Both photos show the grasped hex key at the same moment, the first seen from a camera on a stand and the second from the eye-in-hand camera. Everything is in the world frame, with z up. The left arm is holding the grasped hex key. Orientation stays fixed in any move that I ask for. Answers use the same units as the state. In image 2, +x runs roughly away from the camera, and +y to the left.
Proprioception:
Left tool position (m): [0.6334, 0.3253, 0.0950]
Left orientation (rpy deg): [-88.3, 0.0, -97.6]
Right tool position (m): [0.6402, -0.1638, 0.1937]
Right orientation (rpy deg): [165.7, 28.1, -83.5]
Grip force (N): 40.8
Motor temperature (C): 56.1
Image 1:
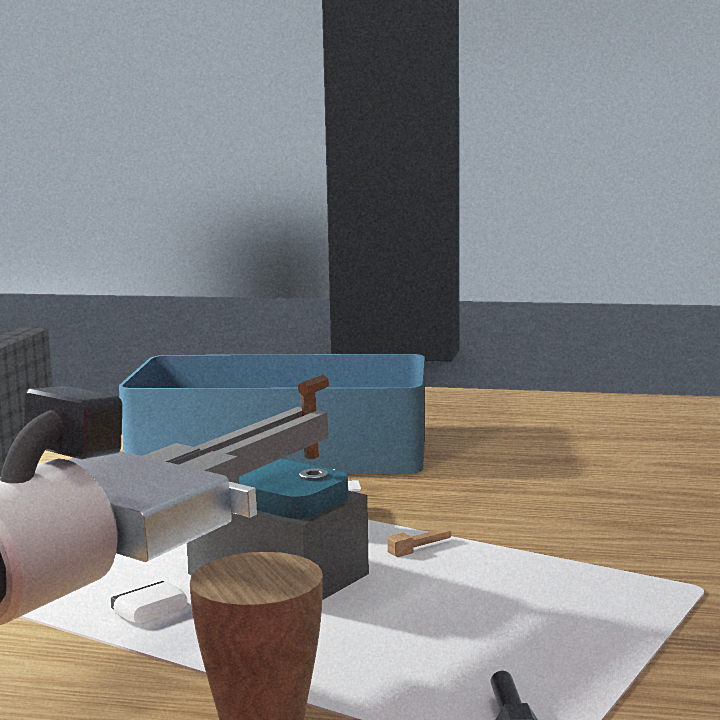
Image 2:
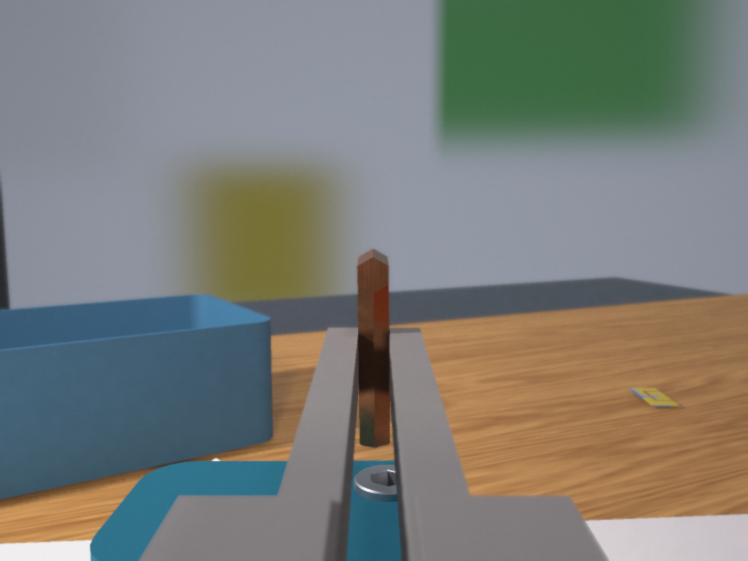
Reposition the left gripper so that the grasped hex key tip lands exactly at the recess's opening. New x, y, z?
[0.6303, 0.3224, 0.0869]

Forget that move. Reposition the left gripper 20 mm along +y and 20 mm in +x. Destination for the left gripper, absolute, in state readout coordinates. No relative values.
[0.6534, 0.3453, 0.0950]
